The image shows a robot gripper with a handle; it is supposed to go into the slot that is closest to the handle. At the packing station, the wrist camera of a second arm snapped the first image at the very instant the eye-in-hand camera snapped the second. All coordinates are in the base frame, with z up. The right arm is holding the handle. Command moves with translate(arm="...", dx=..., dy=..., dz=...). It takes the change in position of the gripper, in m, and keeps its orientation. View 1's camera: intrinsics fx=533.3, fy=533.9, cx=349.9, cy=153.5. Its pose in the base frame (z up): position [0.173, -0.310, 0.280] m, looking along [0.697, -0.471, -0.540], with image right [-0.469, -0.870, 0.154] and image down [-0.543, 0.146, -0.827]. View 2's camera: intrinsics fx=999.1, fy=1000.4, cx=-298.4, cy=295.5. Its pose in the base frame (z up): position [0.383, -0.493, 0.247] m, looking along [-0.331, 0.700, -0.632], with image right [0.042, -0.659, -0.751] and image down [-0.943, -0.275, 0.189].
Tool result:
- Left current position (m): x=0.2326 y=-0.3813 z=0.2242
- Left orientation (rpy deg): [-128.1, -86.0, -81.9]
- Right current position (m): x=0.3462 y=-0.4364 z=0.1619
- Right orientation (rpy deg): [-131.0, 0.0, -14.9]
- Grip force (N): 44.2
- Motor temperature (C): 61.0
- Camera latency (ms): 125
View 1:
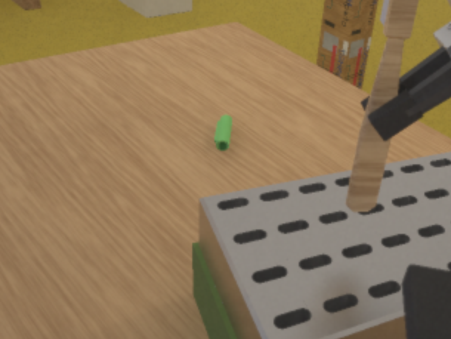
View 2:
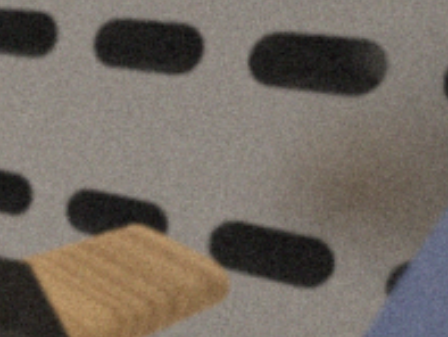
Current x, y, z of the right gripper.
x=0.3462 y=-0.4364 z=0.1619
